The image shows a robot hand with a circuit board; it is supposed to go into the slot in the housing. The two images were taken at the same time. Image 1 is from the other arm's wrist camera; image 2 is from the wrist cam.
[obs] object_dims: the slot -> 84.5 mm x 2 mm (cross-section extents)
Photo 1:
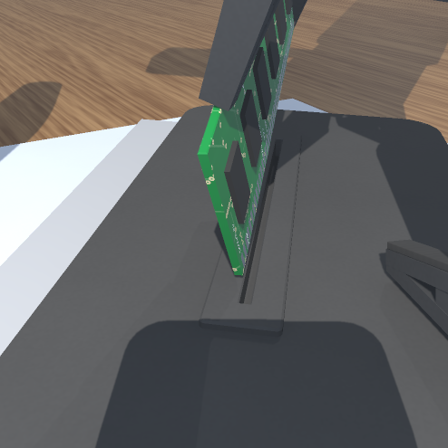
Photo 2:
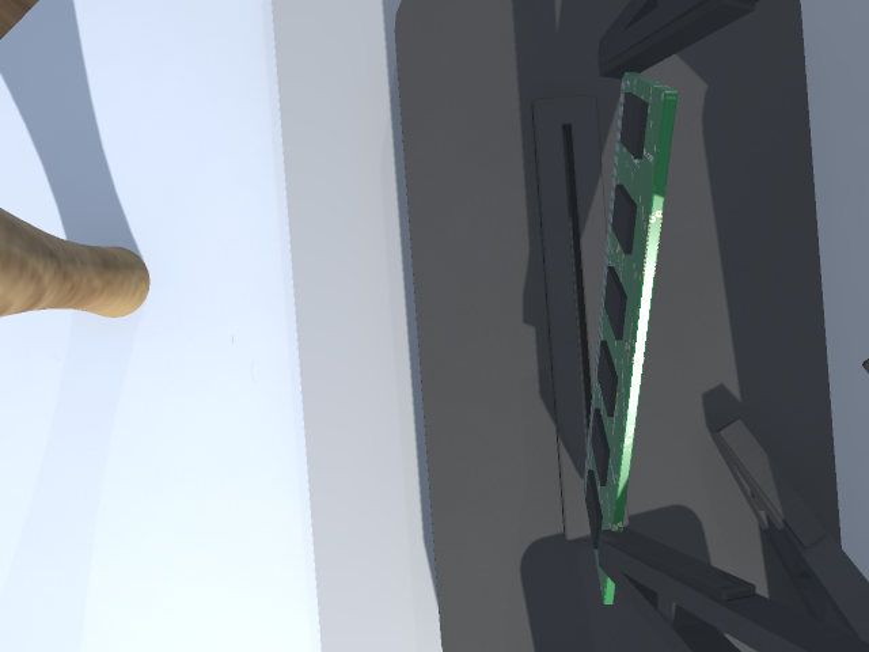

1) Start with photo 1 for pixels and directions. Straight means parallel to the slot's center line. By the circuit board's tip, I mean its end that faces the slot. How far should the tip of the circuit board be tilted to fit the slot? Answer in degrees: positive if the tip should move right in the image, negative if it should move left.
-9.9°

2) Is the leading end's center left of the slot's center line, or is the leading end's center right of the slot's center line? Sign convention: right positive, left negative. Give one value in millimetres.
0.1

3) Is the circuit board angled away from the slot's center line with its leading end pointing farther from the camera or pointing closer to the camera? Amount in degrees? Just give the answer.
Farther, 23.5°

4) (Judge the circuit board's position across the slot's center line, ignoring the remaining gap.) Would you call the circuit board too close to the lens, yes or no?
No

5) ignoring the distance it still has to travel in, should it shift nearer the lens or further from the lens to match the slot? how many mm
nearer the lens, 2.0 mm

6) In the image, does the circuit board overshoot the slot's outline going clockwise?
Yes.

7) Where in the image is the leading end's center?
[271, 123]

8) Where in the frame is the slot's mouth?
[266, 197]

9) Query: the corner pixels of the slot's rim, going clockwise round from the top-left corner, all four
[275, 140], [281, 140], [251, 297], [240, 296]

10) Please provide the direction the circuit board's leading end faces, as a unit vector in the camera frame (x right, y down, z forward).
[0.16, 0.75, 0.65]

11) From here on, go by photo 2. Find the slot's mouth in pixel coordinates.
[581, 318]

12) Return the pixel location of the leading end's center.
[604, 306]

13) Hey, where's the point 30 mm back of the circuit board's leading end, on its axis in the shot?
[631, 384]

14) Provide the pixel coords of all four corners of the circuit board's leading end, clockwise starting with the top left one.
[621, 83], [631, 83], [591, 479], [584, 478]

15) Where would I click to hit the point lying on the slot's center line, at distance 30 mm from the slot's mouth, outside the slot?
[623, 316]

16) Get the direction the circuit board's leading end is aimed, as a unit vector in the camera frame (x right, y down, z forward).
[0.09, -0.41, 0.91]

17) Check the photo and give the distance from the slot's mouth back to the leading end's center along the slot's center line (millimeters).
18.8 mm

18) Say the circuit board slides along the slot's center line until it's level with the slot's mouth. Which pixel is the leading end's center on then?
[580, 308]

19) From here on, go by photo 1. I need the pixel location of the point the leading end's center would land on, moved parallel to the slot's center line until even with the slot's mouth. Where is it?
[267, 193]

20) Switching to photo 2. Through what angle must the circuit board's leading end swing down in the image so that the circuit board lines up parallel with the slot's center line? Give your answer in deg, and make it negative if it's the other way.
24.5

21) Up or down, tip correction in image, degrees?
Down 24.5°
